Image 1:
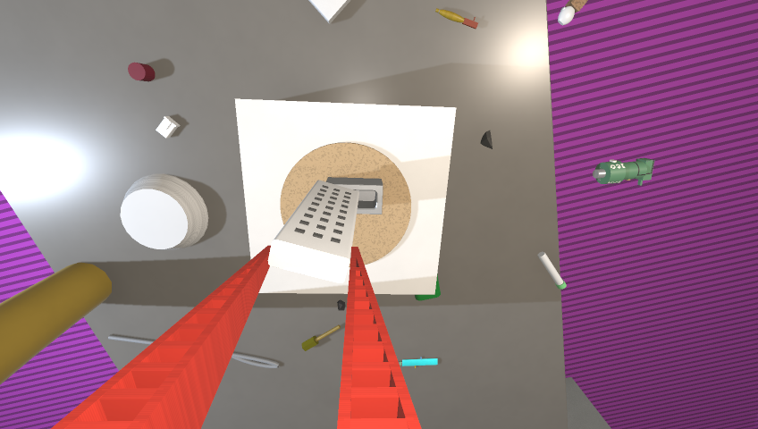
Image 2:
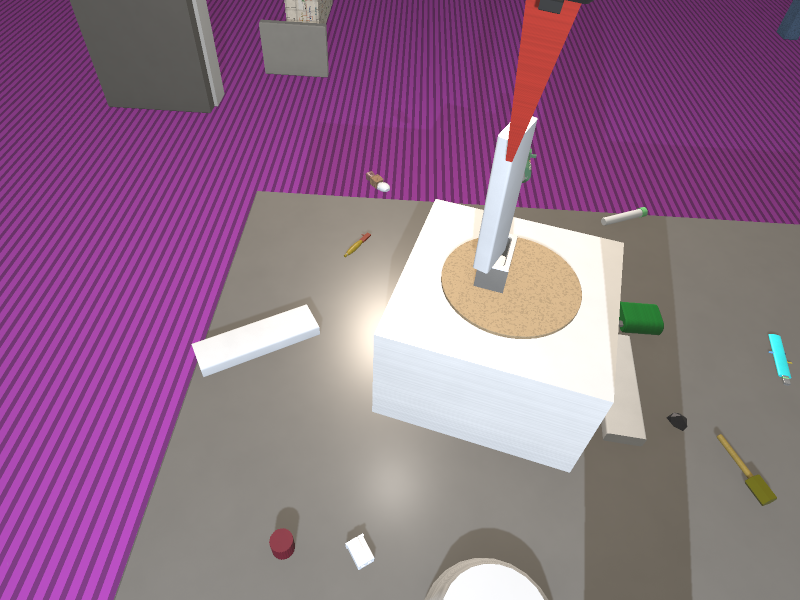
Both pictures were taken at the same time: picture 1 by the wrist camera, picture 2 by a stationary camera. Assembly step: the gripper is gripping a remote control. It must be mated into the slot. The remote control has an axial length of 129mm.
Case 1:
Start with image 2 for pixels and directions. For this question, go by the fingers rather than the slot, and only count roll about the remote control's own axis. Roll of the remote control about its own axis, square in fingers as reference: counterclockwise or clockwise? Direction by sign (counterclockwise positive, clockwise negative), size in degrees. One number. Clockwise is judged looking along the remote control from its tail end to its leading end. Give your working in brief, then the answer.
Across its leading end, its midline runs from [482, 254] to [496, 261]
Square in the fingers, that would run from [481, 255] to [497, 259]
So it's rolled about 15° clockwise
Answer: -15

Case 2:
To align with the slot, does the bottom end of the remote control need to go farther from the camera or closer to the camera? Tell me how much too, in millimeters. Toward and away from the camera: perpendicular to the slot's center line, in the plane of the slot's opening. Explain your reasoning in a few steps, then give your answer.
Image 2: leading end at [489, 257], slot at [498, 249]
Image 1: leading end at [336, 193], slot at [353, 199]
Let g be the gap along the axis, d the offset away from image 2's camera, and s the offset to the right in image 2
s ≈ -6.2 mm
In image 2 it looks -8.9 mm out along the axis: 0.75 g + 0.66 d + 0.01 s = -8.9
In image 1 it looks -15.4 mm across the axis (right is positive): 0.99 d + 0.1 s = -15.4
Solving: g = 1.4 mm, d = -14.9 mm
Answer: 14.9 mm farther

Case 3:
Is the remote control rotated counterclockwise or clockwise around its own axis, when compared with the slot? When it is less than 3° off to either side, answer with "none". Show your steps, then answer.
Across its leading end, its midline runs from [482, 254] to [496, 261]
Matched to the slot, that would run from [481, 255] to [497, 259]
So it's rolled about 15° clockwise
Answer: Clockwise

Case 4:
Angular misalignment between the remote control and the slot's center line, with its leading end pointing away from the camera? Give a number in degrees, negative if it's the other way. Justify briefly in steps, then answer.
If it were straight, the remote control would be seen about 48° from end-on
It's seen about 46° from end-on
Its tail end leans 48 - 46 = 2° closer to the camera, so its leading end points farther from the camera
Answer: 2
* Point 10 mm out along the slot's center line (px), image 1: [353, 202]
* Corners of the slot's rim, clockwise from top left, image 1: [331, 190], [376, 191], [376, 208], [331, 207]
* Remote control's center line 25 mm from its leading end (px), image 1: [333, 201]
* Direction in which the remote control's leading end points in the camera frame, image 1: [-0.01, -0.32, 0.95]
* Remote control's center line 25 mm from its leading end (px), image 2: [494, 236]
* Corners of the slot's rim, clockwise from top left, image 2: [494, 233], [511, 237], [503, 266], [485, 261]
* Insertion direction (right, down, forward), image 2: [-0.05, 0.67, 0.74]
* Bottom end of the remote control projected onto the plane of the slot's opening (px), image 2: [489, 258]
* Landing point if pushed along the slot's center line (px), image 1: [336, 192]
